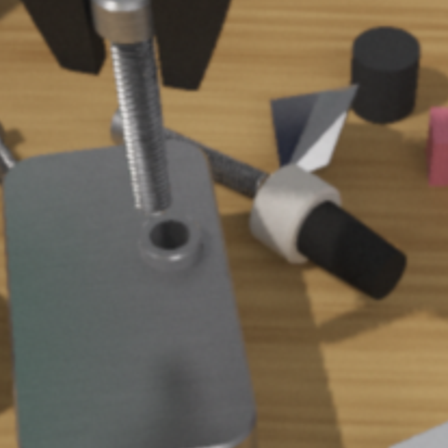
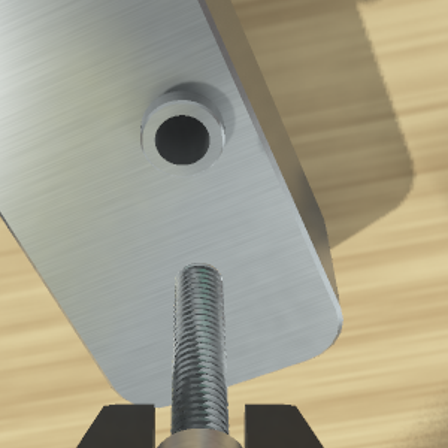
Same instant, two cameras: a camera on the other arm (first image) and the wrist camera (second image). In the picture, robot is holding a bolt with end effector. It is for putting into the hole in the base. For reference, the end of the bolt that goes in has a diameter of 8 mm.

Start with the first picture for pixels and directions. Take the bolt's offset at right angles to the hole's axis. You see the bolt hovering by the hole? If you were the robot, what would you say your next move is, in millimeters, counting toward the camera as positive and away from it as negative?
-13.7 mm
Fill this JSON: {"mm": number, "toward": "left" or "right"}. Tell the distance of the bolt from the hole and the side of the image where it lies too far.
{"mm": 2.7, "toward": "left"}
